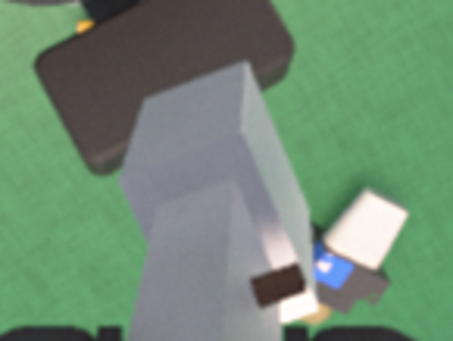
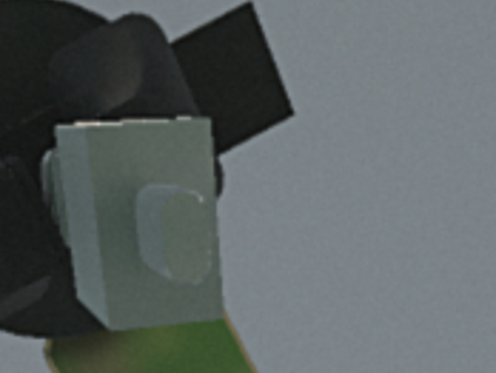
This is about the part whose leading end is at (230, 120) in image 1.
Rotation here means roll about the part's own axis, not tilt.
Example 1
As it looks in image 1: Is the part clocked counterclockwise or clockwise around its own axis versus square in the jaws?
Counterclockwise
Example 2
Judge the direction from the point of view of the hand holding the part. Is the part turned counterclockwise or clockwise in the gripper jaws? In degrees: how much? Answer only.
Counterclockwise, 22°
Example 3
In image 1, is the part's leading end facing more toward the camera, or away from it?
Away
